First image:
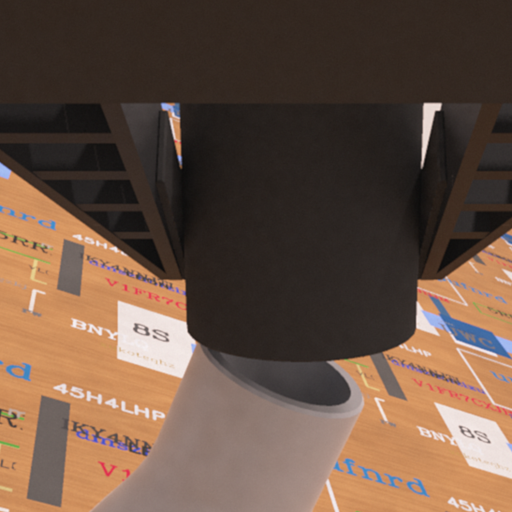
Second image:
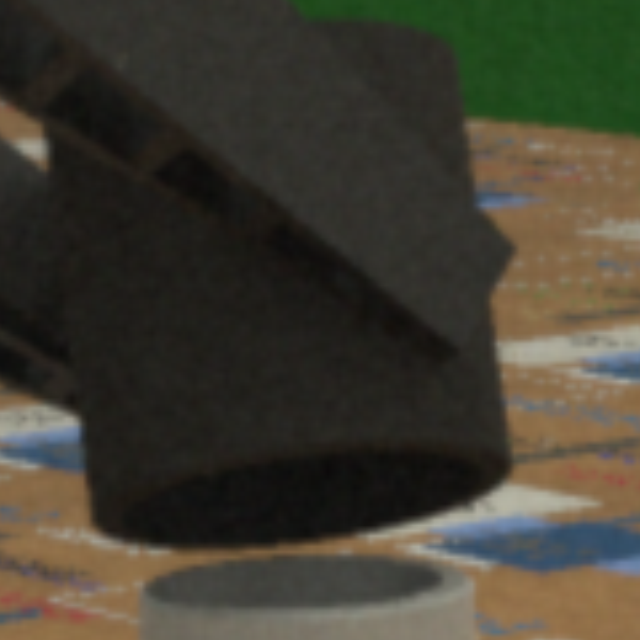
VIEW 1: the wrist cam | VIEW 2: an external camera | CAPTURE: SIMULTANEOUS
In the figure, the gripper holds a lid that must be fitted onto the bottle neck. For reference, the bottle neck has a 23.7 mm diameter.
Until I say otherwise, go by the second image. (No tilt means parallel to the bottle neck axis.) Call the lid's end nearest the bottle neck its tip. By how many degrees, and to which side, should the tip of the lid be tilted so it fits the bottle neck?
5° to the left

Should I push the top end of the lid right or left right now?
Right

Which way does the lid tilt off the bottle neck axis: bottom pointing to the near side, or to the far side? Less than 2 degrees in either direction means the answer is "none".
near side

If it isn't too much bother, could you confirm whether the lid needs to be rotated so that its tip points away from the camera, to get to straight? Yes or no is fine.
Yes
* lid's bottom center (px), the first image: [301, 327]
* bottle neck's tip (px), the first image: [284, 365]
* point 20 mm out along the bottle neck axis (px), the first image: [345, 231]
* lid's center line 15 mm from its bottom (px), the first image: [301, 213]
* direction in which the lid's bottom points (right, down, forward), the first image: [0.00, 0.96, 0.29]
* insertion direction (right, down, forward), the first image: [-0.39, 0.86, 0.34]
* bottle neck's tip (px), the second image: [305, 582]
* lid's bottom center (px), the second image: [302, 499]
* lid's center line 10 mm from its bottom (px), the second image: [284, 361]
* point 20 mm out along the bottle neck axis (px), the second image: [296, 300]
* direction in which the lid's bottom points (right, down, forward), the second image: [0.13, 0.97, -0.21]
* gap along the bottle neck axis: 6.0 mm
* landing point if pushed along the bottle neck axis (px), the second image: [305, 582]
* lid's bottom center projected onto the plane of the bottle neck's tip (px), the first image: [283, 365]

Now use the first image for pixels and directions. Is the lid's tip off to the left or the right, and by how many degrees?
The right, 23°
